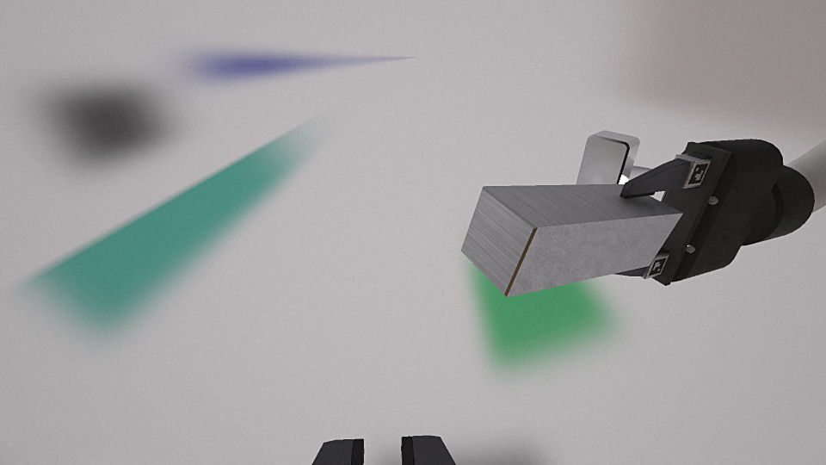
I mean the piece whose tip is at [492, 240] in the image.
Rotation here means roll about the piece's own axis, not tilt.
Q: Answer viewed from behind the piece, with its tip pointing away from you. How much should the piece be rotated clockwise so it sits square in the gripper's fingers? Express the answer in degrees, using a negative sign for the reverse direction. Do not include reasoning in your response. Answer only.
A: 6.5
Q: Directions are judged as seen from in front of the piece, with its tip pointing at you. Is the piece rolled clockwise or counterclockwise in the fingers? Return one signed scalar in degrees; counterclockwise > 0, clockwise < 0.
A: -6.5
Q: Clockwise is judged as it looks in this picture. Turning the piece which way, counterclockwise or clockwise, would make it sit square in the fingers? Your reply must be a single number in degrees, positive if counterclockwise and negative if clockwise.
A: 6.5
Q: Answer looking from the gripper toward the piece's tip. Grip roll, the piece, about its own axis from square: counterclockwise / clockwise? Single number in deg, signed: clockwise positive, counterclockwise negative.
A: -6.5
